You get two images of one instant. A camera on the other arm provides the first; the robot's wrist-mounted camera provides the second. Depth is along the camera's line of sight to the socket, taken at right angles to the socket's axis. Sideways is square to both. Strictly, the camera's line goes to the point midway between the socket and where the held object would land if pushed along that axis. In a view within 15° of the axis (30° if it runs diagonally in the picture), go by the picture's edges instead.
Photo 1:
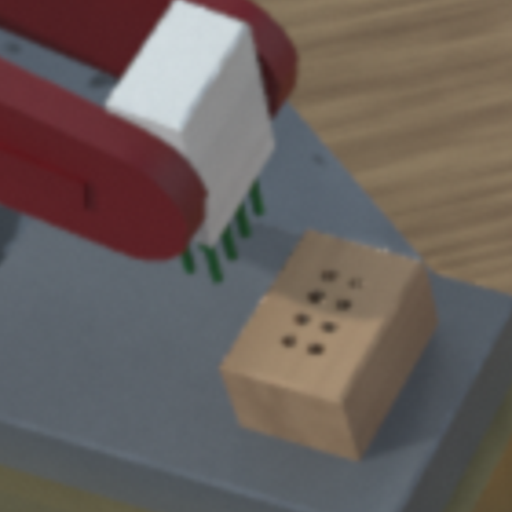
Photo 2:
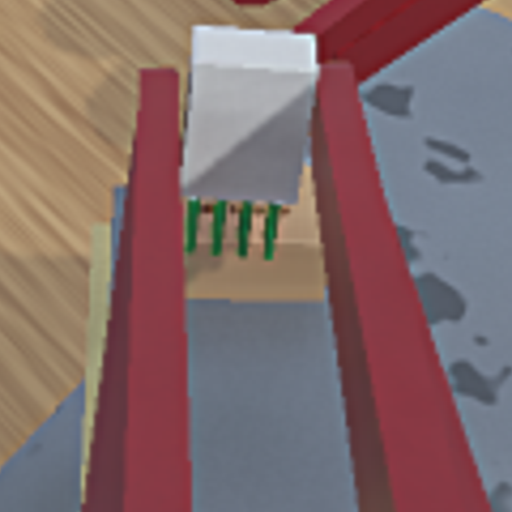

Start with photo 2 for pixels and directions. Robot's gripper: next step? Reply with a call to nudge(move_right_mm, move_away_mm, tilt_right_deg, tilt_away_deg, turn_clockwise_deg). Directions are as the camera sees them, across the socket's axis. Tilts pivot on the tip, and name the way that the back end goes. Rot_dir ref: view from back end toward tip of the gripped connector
nudge(1.4, 9.7, -3, -7, -1)
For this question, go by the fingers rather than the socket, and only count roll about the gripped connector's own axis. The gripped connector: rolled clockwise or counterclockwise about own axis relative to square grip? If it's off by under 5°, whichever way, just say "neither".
neither
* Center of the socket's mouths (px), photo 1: (322, 311)
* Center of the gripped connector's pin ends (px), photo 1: (225, 240)
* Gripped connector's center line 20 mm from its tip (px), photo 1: (185, 89)
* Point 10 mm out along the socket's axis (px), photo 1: (299, 233)
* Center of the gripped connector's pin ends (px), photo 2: (228, 245)
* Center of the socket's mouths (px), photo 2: (246, 200)
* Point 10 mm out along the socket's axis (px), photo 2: (250, 127)
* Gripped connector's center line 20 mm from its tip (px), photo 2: (251, 76)
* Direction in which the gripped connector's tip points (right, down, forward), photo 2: [-0.10, 0.83, 0.55]
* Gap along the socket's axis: 3.2 mm
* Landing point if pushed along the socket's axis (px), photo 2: (227, 268)
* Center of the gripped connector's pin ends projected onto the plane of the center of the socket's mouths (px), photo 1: (233, 264)
